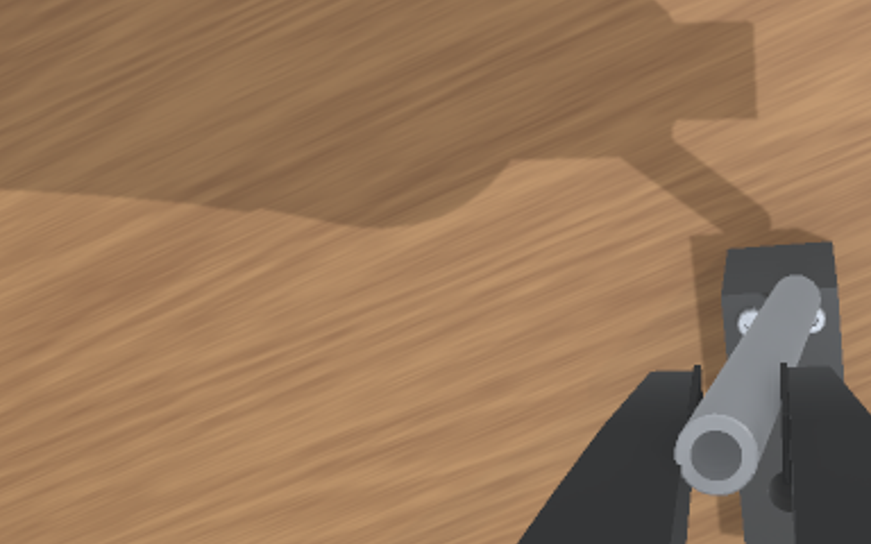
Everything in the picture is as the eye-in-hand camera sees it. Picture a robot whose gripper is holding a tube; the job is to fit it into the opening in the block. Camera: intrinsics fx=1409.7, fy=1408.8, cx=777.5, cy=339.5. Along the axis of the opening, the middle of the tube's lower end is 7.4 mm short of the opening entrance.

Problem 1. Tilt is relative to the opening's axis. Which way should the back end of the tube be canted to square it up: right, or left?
It should be canted right.

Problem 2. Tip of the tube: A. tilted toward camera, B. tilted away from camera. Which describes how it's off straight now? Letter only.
B

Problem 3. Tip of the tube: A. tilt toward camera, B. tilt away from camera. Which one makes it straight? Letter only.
A

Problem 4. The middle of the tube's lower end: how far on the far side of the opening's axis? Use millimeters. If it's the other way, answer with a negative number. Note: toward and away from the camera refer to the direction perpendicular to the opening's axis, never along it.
-41.5

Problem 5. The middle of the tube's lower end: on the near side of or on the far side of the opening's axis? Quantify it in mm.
41.5 mm to the near side

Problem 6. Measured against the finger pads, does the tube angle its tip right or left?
right
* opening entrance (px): (791, 491)
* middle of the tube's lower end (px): (796, 299)
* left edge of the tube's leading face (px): (771, 299)
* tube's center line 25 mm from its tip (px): (784, 322)
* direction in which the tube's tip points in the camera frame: [0.09, -0.18, 0.98]
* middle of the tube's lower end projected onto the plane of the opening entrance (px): (795, 287)
